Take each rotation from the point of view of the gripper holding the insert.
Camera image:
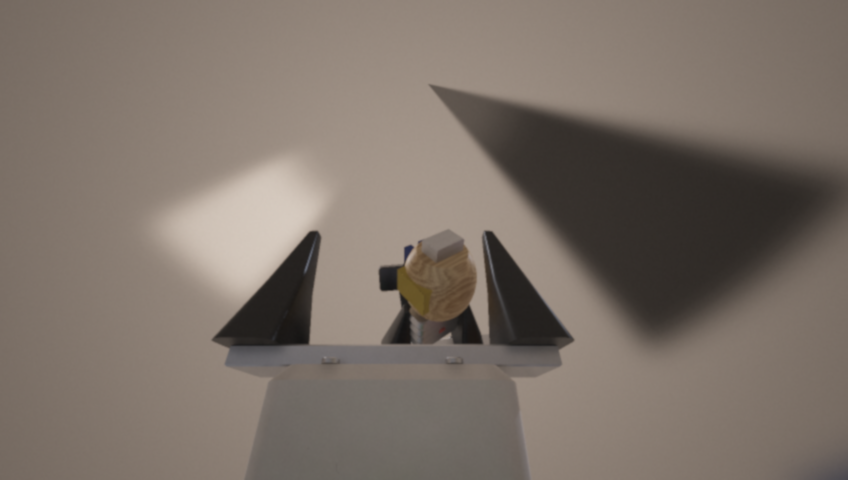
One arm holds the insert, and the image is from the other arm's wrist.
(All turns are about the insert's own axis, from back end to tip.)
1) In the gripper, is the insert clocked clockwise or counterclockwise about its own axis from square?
clockwise
